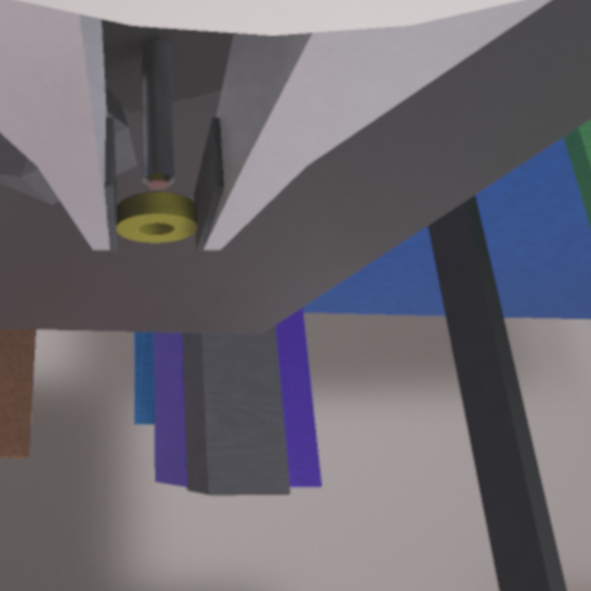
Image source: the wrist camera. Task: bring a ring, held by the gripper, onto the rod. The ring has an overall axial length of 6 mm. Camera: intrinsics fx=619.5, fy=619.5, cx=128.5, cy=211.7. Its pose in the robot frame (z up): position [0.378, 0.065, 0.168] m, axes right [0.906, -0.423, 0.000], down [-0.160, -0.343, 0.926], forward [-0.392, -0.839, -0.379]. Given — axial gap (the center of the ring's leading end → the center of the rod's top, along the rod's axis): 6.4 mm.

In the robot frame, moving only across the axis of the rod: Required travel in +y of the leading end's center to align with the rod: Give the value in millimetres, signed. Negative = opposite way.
0
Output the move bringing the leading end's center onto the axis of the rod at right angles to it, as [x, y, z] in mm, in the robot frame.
[0.7, 0.0, 0.0]
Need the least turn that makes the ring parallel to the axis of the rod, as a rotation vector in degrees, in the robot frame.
[0, 0, 0]
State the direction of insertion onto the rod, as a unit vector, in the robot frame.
[0.00, 0.00, -1.00]
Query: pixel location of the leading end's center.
(156, 207)
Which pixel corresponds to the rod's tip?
(158, 185)
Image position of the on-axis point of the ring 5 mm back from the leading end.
(156, 224)
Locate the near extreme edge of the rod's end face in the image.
(158, 180)
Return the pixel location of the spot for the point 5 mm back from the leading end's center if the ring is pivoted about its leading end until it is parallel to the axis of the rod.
(156, 224)
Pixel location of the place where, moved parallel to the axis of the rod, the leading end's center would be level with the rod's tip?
(155, 185)
